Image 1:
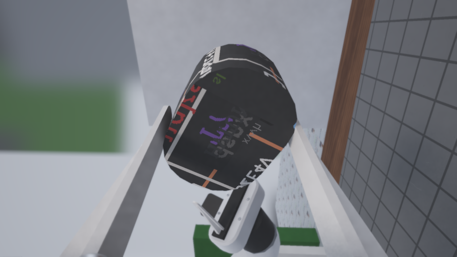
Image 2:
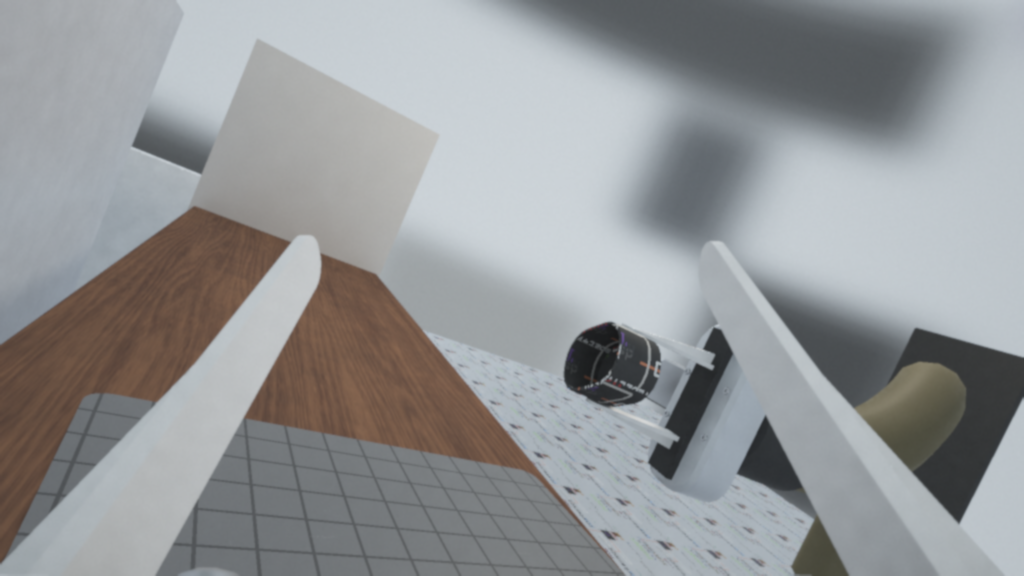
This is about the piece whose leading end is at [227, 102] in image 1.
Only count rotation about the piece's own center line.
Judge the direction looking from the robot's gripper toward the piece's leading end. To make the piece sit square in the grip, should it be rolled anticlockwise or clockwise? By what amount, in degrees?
anticlockwise, 28.6°

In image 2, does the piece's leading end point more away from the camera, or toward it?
toward
